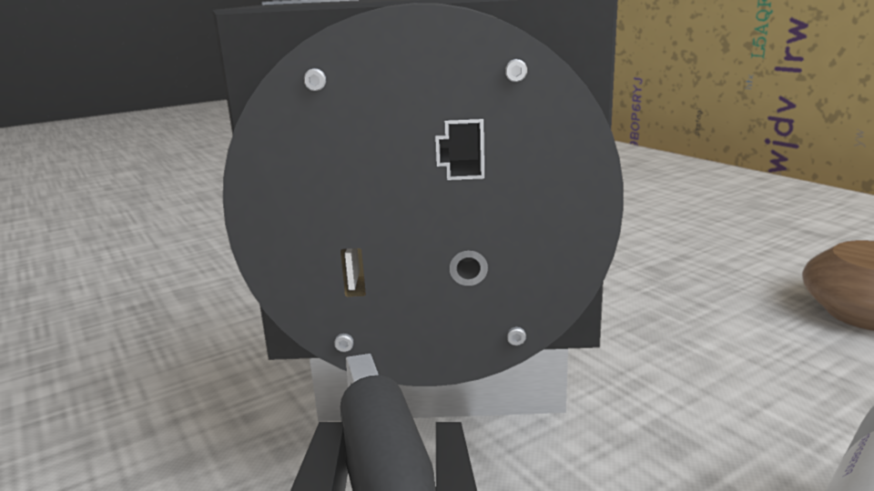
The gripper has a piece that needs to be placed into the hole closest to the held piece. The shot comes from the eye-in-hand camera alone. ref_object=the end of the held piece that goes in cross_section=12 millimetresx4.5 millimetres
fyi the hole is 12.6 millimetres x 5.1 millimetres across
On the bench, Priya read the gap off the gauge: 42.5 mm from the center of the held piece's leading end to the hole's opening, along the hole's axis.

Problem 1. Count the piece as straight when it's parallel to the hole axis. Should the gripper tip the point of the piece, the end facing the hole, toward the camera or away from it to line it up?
Toward the camera

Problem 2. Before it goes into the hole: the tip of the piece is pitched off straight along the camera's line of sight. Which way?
Away from the lens

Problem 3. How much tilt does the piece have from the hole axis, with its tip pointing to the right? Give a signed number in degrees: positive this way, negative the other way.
-16

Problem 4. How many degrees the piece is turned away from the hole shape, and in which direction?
3° clockwise

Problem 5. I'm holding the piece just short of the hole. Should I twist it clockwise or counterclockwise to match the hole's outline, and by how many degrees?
Counterclockwise, 3 degrees.

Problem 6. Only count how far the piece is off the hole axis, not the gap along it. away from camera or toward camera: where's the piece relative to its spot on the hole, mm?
away from camera, 1.5 mm

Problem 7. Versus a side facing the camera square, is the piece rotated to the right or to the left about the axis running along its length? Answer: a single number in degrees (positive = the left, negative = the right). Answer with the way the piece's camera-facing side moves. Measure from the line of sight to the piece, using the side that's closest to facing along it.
-12
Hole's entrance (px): (353, 272)
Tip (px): (359, 383)
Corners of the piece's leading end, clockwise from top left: (345, 356), (370, 352), (373, 409), (349, 413)
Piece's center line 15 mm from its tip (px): (375, 432)
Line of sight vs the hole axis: 25°
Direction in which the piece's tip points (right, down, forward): [-0.27, -0.35, 0.90]
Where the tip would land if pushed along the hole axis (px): (379, 285)
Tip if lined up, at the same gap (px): (324, 368)
